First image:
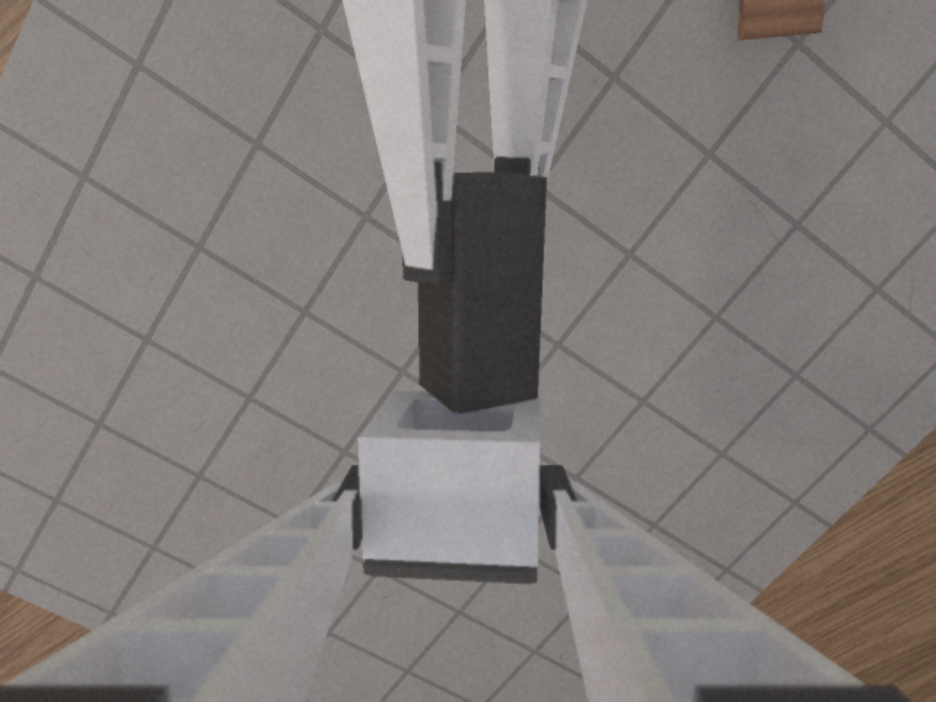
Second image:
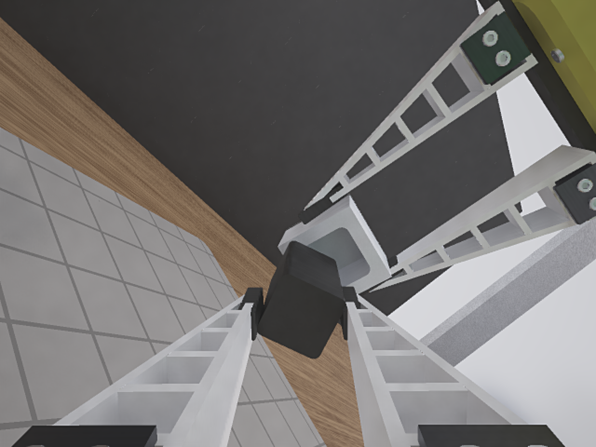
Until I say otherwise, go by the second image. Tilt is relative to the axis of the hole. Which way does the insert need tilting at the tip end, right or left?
Right
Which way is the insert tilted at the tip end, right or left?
Left
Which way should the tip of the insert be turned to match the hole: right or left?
Right
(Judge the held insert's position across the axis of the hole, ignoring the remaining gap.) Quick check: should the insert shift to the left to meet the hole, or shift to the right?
It should shift to the right.
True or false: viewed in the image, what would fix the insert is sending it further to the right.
True
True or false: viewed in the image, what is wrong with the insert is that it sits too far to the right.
False
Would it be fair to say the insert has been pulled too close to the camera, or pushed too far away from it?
pushed
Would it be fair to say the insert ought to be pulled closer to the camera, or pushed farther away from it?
pulled
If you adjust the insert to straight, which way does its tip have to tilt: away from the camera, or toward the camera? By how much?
Toward the camera, 5 degrees
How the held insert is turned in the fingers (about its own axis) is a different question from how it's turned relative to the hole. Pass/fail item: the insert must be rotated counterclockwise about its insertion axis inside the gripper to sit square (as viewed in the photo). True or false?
True
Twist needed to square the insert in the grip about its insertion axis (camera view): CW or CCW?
CCW
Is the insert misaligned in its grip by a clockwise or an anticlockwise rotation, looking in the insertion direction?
Clockwise
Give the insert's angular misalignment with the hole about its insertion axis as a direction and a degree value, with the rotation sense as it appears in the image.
anticlockwise 33 deg
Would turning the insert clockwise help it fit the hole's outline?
Yes.
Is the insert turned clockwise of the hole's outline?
No.
